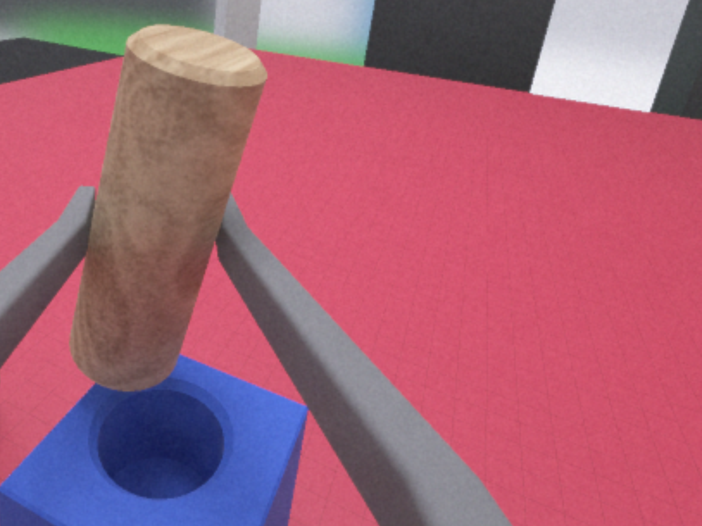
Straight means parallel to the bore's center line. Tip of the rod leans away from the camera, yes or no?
Yes

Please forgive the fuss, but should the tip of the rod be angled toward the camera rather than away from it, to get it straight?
Yes

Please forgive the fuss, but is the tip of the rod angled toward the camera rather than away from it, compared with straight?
No

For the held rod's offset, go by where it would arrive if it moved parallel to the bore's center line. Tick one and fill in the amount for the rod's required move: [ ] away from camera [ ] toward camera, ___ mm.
Toward camera, 17 mm

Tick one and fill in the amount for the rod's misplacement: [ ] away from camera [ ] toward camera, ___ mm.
Away from camera, 17 mm

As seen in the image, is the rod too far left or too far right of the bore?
Too far left

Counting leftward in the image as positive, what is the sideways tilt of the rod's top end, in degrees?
-9°
